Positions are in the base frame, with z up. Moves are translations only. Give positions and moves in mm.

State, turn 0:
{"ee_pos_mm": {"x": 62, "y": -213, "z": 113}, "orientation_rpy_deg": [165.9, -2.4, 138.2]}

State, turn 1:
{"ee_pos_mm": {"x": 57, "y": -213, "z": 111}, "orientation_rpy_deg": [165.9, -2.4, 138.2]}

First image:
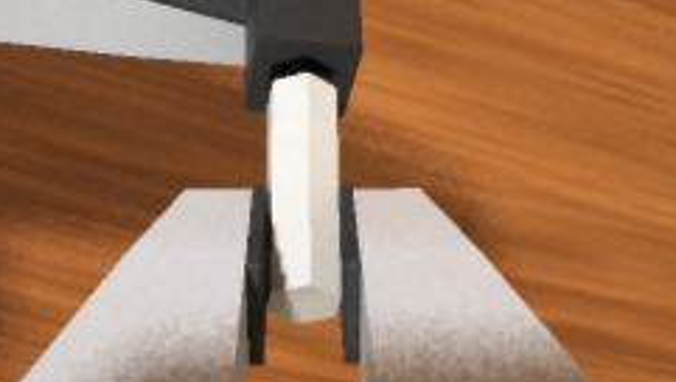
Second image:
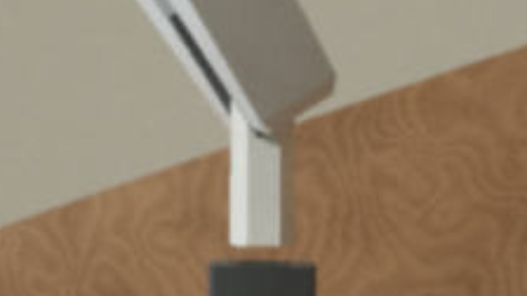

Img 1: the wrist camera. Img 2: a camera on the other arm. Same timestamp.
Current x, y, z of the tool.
{"x": 57, "y": -213, "z": 111}
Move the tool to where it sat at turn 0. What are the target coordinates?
{"x": 62, "y": -213, "z": 113}
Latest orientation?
[165.9, -2.4, 138.2]
